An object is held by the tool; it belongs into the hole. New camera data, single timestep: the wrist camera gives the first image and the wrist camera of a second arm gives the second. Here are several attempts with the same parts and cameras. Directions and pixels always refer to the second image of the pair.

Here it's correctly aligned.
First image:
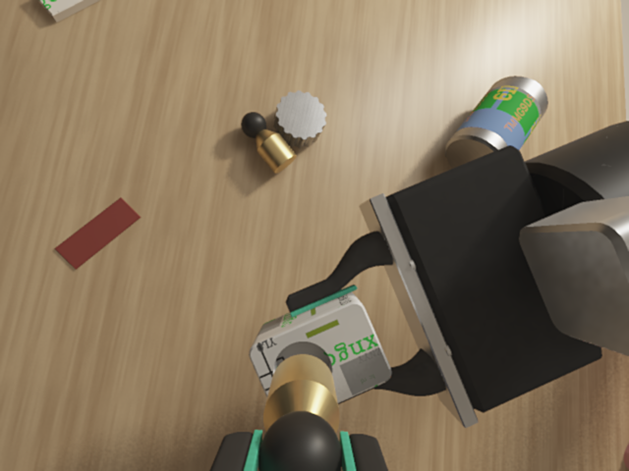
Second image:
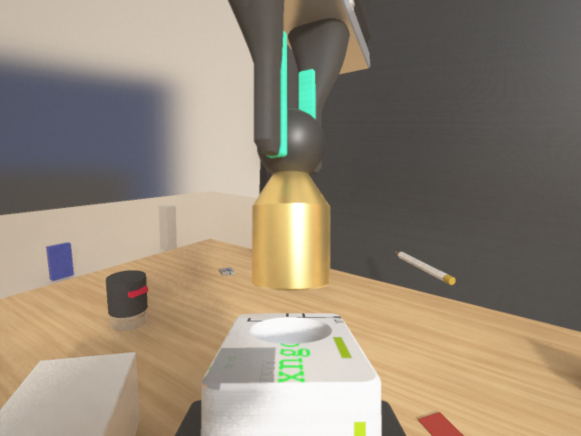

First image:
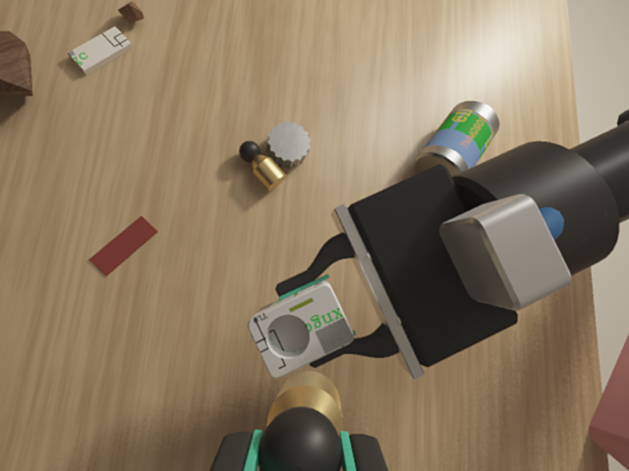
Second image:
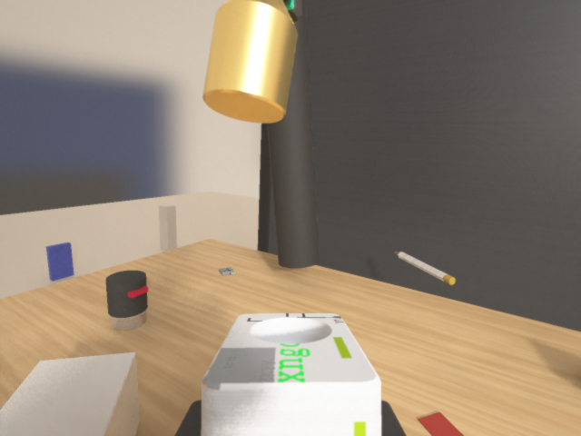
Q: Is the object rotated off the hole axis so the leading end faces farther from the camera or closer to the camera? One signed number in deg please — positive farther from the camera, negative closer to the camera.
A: 1.9
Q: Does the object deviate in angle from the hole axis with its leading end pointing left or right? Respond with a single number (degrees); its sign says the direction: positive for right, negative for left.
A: -8.5
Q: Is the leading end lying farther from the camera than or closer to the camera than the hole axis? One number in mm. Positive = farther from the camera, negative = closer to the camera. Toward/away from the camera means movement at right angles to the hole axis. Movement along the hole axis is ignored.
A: -5.1
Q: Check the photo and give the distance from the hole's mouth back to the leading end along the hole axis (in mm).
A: 51.9 mm

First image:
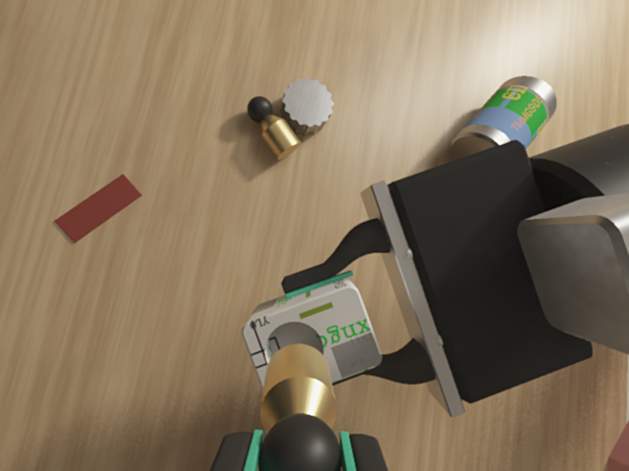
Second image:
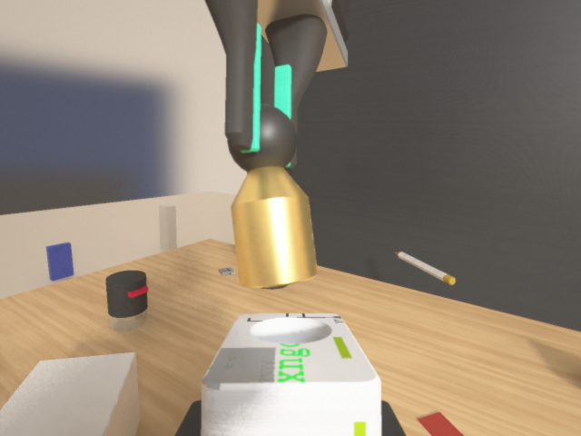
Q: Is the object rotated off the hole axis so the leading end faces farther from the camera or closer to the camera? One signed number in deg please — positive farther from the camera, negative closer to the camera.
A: 0.2
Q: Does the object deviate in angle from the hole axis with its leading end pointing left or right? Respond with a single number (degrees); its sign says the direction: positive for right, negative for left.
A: 6.9
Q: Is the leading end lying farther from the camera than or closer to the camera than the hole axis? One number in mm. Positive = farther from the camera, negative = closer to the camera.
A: -0.5
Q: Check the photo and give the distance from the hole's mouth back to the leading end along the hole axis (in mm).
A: 12.1 mm

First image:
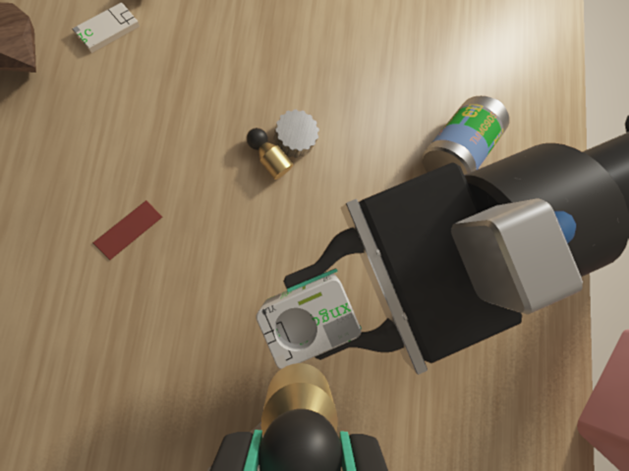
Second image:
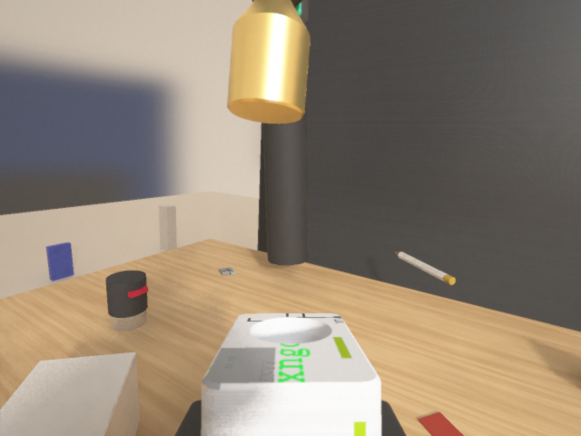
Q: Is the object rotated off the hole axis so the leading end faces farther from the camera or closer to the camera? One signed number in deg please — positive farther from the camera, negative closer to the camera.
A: 4.2
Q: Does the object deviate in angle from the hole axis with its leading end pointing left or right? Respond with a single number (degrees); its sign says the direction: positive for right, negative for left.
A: -4.4
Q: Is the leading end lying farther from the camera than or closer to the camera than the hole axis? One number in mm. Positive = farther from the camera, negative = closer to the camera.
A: -0.1
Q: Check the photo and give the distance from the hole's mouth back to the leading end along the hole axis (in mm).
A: 53.0 mm

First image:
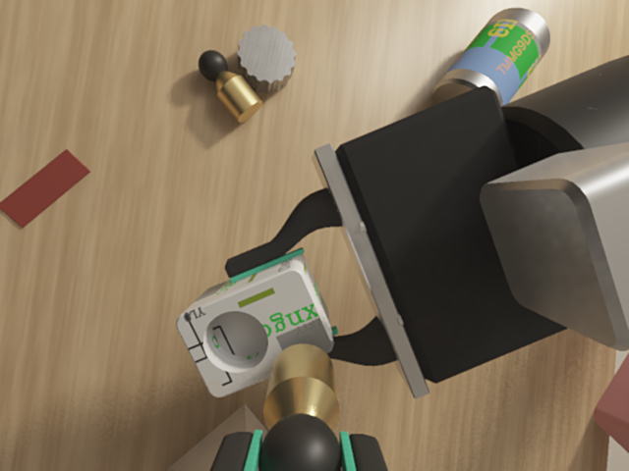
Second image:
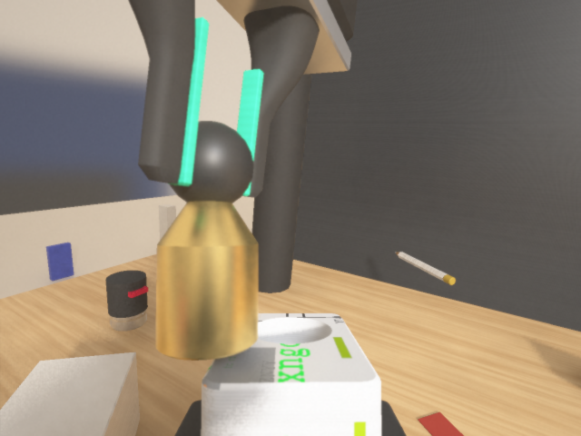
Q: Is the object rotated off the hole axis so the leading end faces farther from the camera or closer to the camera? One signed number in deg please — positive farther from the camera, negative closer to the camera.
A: 0.0
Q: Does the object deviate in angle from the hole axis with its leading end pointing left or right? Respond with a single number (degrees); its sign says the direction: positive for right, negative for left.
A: 0.0
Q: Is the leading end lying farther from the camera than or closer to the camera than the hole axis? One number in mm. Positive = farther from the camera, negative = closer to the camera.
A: -13.9
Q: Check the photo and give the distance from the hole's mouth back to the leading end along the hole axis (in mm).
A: 2.6 mm

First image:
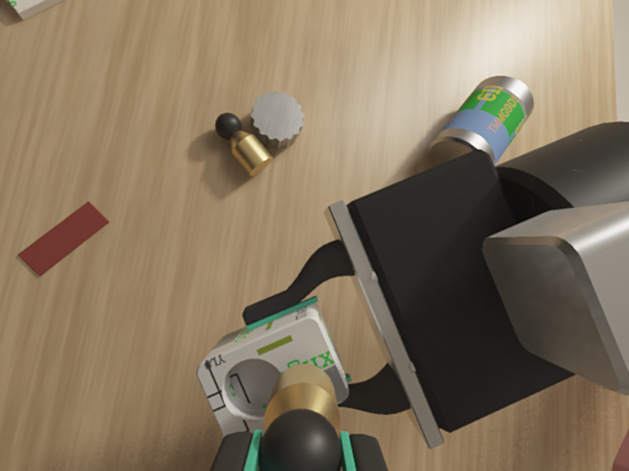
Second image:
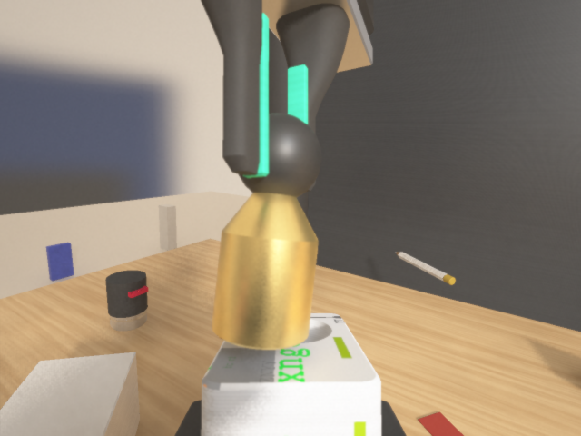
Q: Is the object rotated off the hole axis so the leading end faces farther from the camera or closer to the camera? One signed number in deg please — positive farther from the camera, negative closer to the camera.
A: 2.2
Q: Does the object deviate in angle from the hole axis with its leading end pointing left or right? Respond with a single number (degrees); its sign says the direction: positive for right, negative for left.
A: -5.9
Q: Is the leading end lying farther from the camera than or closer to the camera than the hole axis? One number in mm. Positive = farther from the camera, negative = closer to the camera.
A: -14.3
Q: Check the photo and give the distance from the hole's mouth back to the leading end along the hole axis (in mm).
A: 4.3 mm
